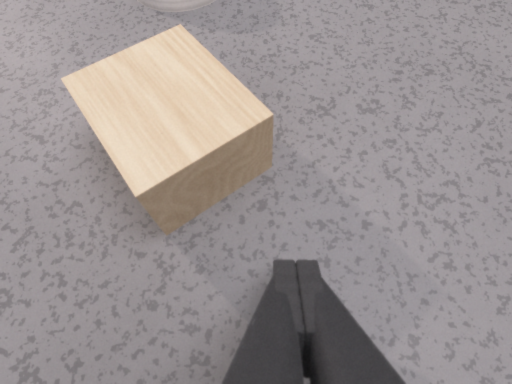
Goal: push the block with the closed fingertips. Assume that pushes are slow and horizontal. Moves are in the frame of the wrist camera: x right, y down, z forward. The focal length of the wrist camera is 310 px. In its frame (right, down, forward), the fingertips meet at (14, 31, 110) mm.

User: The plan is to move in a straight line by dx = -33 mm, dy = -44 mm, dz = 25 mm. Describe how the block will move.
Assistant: It slides along with almost no turn.
